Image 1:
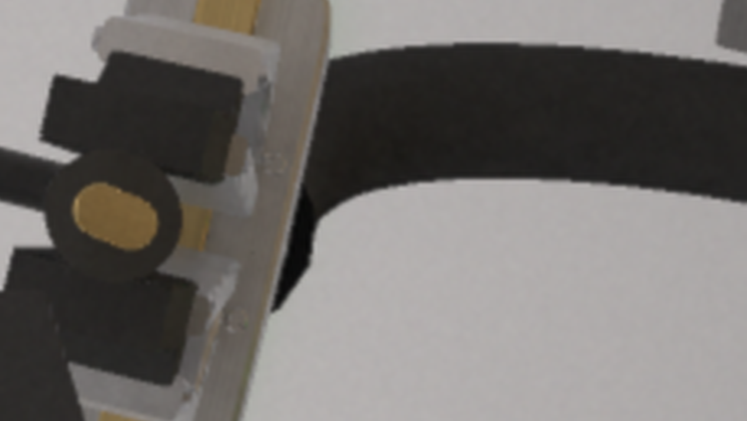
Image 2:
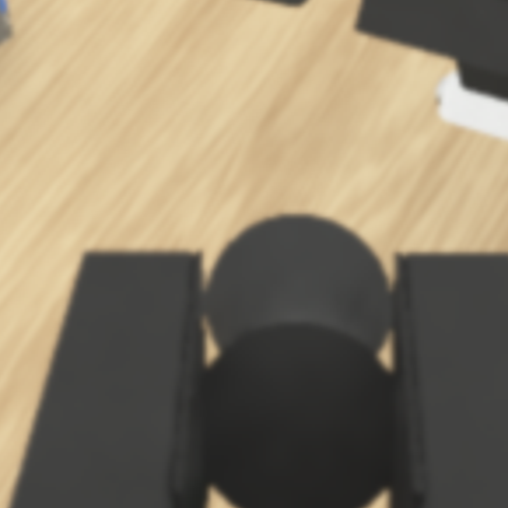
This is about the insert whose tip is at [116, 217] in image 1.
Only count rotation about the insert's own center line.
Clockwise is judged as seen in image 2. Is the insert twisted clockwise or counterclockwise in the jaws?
Counterclockwise
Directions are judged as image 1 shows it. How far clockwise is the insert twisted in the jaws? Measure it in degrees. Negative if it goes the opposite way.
10
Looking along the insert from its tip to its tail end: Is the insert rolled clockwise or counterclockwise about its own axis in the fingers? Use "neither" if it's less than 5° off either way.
Clockwise
